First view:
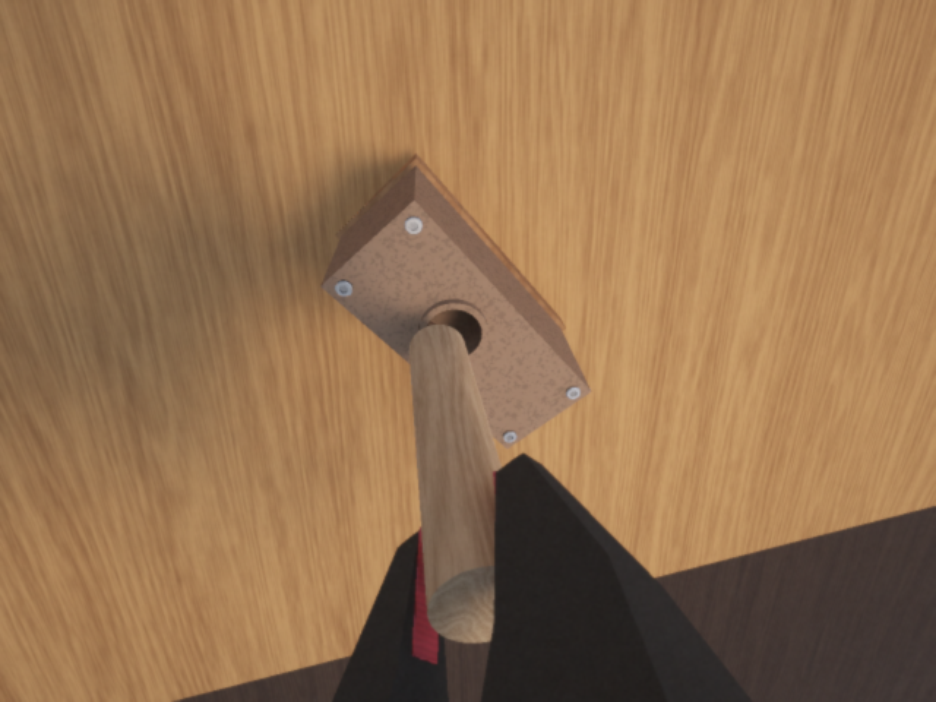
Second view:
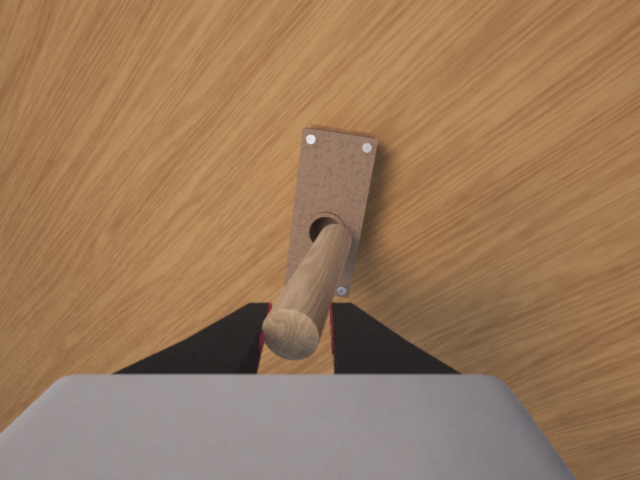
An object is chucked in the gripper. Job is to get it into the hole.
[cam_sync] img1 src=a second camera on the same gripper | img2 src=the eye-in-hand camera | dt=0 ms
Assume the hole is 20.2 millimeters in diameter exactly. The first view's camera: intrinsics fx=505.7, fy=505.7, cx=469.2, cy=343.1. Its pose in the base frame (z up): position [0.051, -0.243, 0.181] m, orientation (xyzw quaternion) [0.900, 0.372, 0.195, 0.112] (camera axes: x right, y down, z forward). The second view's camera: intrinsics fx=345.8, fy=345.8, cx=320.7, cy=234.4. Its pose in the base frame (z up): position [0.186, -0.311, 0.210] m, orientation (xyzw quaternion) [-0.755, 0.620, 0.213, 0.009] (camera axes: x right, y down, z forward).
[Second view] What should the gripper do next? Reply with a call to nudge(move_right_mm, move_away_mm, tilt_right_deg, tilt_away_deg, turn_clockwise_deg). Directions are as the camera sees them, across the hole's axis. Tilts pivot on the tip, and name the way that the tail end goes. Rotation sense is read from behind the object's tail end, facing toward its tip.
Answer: nudge(-6.5, -1.3, 5, -2, 0)
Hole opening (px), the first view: (453, 335)
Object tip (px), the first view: (437, 350)
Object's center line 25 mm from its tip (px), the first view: (444, 387)
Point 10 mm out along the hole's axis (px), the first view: (455, 349)
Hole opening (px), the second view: (325, 232)
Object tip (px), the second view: (335, 239)
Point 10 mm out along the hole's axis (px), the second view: (324, 237)
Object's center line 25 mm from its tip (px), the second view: (328, 254)
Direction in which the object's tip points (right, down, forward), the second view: [0.19, -0.30, 0.93]
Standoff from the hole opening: 5.0 mm
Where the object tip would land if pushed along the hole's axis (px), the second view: (335, 237)
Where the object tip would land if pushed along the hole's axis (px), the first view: (437, 342)
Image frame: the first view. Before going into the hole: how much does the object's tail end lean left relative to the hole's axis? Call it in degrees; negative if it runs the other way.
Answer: -3
